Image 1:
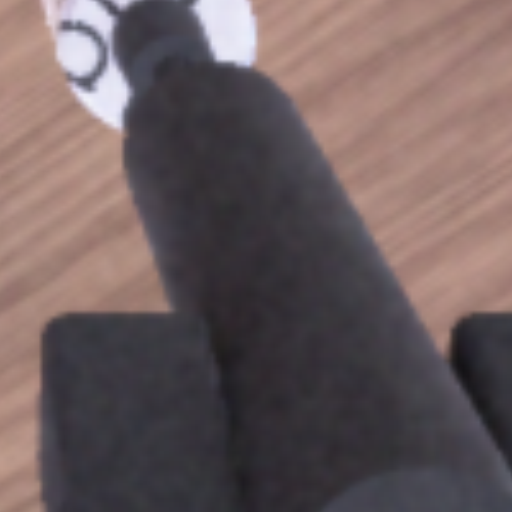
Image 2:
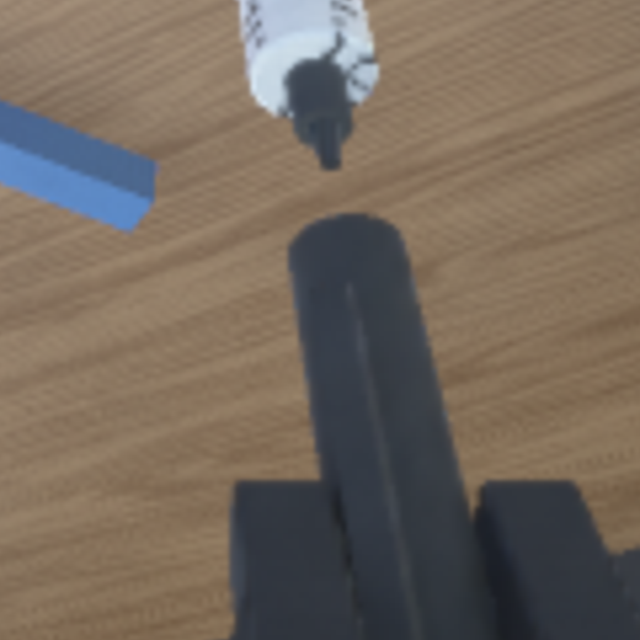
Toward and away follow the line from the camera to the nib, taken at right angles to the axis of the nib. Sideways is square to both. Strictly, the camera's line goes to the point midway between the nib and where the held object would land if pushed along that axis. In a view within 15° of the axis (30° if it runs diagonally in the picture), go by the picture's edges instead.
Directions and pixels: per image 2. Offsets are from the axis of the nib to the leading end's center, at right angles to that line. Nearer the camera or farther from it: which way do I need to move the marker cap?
Nearer the camera.
